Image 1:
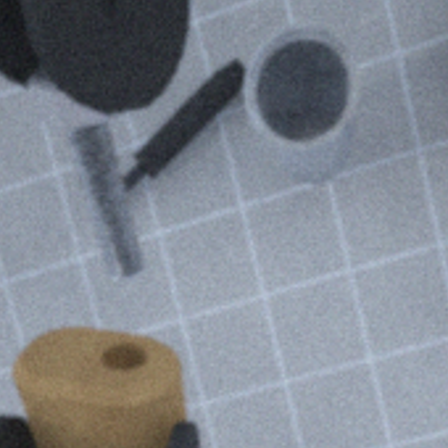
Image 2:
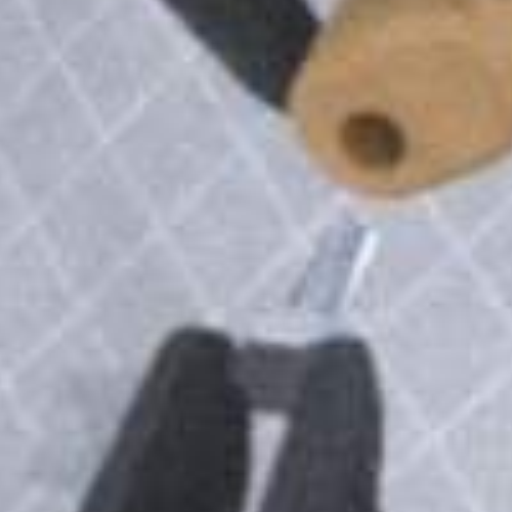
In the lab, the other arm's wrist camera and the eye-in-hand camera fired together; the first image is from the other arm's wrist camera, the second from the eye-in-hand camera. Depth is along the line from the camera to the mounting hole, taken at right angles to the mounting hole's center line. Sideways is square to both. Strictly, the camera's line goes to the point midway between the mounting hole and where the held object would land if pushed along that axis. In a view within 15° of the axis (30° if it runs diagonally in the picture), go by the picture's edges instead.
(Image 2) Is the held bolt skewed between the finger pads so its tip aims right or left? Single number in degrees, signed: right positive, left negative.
0
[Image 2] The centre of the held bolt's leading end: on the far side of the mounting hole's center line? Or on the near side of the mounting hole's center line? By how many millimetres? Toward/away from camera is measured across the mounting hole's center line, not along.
far side, 3 mm
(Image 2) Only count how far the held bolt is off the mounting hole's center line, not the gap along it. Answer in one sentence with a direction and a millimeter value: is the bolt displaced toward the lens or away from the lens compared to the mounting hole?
It is displaced 3 mm away from the lens.
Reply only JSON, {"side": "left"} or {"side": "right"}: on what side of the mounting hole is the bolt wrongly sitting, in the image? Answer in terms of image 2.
{"side": "right"}
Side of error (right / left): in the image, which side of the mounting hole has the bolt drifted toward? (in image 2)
Right
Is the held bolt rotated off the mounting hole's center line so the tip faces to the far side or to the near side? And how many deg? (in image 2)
far side, 6°
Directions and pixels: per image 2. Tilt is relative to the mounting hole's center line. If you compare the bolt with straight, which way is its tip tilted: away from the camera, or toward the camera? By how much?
Away from the camera, 6 degrees
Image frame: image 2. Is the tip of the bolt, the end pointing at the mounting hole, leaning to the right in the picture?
Yes
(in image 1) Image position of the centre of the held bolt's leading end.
[126, 270]
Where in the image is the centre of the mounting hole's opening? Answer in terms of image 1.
[124, 356]
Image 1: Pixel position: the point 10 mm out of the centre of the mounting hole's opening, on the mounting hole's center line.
[112, 292]
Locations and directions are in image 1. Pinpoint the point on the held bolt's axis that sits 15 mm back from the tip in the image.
[93, 153]
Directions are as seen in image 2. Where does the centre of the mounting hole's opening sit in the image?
[372, 142]
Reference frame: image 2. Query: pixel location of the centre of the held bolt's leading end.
[353, 239]
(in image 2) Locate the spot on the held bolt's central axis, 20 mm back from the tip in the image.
[295, 356]
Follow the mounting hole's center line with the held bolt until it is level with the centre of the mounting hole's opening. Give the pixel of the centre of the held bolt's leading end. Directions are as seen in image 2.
[379, 171]
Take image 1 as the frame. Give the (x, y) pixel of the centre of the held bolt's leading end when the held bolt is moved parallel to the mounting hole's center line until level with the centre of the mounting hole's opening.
[139, 345]
